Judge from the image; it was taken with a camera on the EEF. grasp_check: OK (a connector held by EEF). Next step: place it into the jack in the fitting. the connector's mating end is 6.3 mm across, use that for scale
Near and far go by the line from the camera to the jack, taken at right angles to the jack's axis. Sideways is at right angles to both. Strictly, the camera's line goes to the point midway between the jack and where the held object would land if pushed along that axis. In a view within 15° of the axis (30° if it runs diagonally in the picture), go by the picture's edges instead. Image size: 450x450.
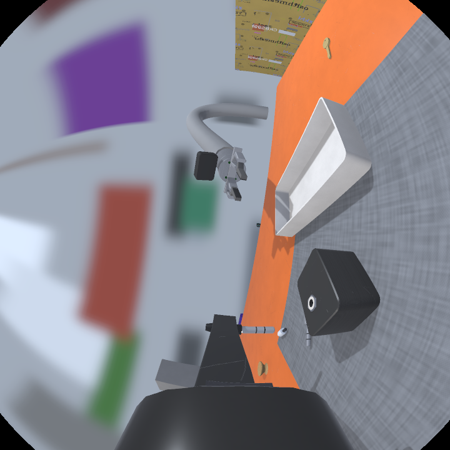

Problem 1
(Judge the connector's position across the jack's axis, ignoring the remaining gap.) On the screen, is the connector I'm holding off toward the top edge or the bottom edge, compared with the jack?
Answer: bottom
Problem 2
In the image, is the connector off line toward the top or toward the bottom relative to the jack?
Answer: Toward the bottom
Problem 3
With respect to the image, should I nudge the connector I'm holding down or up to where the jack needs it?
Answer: up
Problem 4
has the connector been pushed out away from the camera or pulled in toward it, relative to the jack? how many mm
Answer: pushed out away from the camera, 19.7 mm
